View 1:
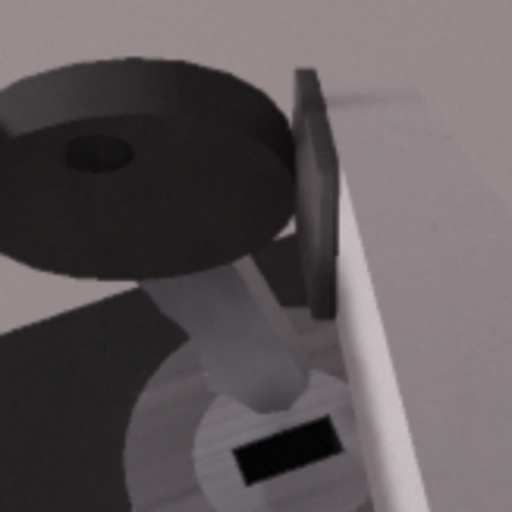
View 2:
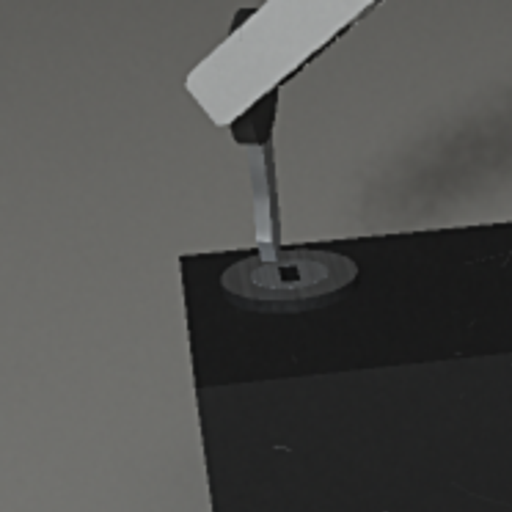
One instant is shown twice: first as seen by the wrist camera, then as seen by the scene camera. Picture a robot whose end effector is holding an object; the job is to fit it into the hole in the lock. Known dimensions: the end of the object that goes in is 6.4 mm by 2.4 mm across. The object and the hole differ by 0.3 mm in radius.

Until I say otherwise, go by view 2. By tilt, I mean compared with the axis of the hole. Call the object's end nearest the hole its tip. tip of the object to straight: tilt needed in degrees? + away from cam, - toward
-12°
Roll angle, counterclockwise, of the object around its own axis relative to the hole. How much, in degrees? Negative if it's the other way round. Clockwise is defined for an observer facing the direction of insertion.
-18
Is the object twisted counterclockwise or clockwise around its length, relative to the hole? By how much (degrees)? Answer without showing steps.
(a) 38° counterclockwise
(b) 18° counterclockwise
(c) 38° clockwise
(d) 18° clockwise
d
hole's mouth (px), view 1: (287, 450)
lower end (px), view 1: (273, 395)
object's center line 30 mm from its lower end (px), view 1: (129, 176)
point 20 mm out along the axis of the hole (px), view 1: (267, 291)
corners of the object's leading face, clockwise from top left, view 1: (258, 380), (286, 375), (288, 410), (259, 414)
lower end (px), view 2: (270, 257)
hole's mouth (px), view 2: (289, 274)
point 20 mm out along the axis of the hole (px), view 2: (276, 147)
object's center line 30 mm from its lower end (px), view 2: (252, 78)
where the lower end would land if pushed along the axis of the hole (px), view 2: (272, 275)
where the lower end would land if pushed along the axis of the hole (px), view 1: (275, 416)
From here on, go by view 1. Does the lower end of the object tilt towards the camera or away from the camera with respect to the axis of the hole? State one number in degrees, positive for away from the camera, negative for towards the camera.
3
